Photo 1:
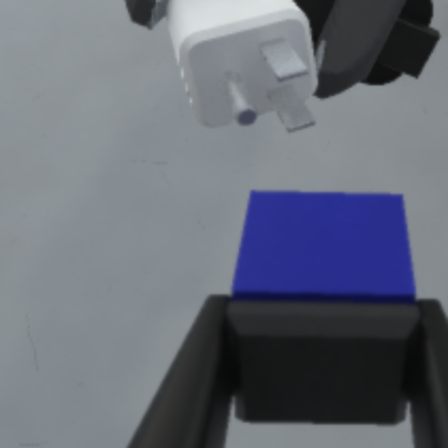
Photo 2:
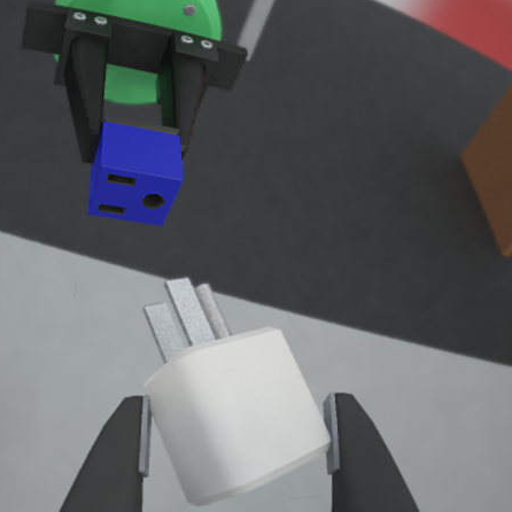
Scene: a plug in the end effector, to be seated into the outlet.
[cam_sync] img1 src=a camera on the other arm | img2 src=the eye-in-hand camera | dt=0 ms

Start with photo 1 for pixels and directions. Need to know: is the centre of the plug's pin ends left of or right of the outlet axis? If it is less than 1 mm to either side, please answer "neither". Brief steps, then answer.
Tip at (274,109), outlet at (325,240)
Gap along the axis ≈ 32.0 mm
Pushed straight in, it lands at (255,221)
Its miss has a component of 71.7 px left
Scale that way ≈ 6.19 px/mm
Offset = 71.7 / 6.19 = 11.6 mm
Answer: left
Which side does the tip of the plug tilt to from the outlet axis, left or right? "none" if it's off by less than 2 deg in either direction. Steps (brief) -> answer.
Tip at (274,109)
50 mm back along its center line: (226,24)
If it were straight, that would be at (291,10)
The difference has a component of 63.1 px left
At about 3.58 px/mm, that's 63.1 / 3.58 = 17.6 mm
Its tail end leans asin(17.6 / 50) = 21° that way, so its tip points right
Answer: right
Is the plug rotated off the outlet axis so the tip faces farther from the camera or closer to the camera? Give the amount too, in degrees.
closer, 6 deg
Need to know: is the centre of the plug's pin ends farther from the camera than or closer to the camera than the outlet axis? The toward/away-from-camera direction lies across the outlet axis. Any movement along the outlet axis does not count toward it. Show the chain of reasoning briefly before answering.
Photo 1: tip at (274,109), outlet at (325,240)
Photo 2: tip at (181,290), outlet at (133,198)
Let g be the gap along the axis, d the offset away from photo 1's camera, and s the offset to the right in photo 1
s ≈ -11.6 mm
In photo 1 it looks 25.7 mm out along the axis: 0.72 g - 0.69 d - 0.05 s = 25.7
In photo 2 it looks 22.9 mm out along the axis: 0.74 g + 0.67 d - 0.11 s = 22.9
Solving: g = 32.0 mm, d = -3.0 mm
Answer: closer
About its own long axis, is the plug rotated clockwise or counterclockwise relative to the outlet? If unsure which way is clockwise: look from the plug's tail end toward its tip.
clockwise
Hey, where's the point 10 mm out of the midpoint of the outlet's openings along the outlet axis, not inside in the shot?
(326,197)
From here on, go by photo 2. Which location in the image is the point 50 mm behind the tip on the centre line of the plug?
(262,477)
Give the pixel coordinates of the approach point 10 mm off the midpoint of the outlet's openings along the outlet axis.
(133,224)
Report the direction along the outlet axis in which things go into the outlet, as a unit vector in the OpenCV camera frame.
[-0.04, -0.78, 0.62]
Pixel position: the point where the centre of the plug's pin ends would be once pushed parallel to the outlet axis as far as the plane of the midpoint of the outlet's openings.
(174,195)
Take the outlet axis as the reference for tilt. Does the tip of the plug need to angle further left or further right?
Further right
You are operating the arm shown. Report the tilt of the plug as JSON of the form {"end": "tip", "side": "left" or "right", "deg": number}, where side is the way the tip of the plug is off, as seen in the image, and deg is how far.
{"end": "tip", "side": "left", "deg": 19}
